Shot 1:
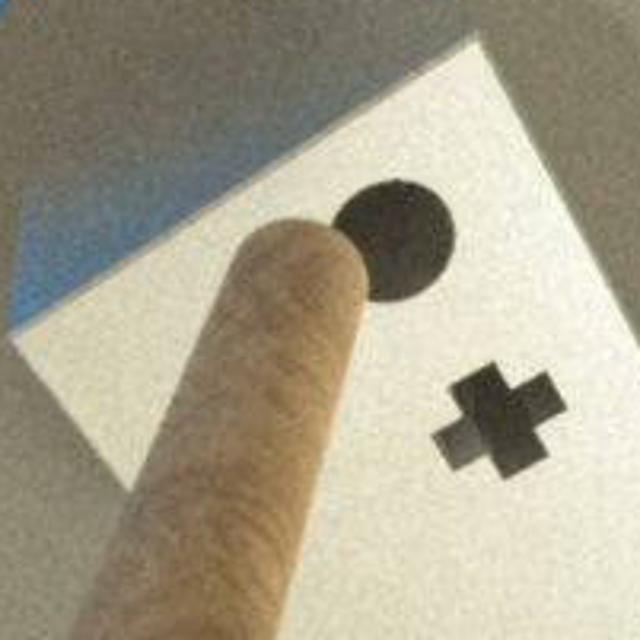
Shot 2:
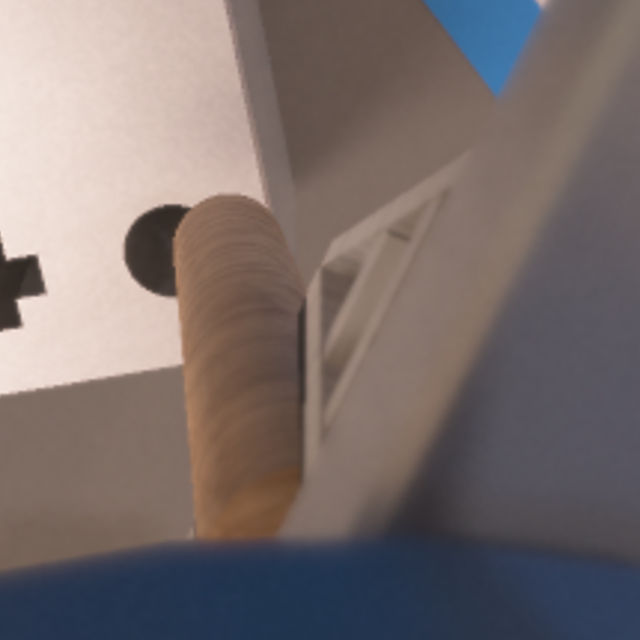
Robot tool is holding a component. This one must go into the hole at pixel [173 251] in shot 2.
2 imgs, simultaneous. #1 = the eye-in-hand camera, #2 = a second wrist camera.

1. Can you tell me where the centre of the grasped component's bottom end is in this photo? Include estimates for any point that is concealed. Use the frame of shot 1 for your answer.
[299, 279]

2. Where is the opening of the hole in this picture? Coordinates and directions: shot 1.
[390, 242]

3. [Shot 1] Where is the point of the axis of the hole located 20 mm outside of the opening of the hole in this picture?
[425, 349]

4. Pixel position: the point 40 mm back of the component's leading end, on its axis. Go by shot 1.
[200, 562]

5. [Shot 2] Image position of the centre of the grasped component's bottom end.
[228, 245]

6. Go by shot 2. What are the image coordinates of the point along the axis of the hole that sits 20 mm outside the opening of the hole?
[160, 340]

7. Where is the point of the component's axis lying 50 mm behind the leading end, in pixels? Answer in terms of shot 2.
[270, 415]

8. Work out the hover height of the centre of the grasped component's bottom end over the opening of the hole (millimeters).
14.1 mm

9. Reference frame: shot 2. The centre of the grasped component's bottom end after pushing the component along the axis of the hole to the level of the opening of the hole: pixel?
[232, 189]

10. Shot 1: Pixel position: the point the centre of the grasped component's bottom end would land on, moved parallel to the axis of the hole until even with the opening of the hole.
[285, 208]

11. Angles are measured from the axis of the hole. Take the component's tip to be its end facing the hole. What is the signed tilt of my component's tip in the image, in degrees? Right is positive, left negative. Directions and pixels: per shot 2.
-3°

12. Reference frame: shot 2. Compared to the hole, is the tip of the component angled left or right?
Left.

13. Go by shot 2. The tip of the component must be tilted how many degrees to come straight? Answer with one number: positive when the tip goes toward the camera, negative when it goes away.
+12°

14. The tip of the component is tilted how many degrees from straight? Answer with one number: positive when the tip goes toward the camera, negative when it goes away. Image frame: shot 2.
-12°

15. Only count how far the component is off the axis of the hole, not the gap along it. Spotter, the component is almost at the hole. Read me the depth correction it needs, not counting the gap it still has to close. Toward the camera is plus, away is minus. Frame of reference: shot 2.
-7.7 mm

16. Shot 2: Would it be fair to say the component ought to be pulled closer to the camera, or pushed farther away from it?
pushed
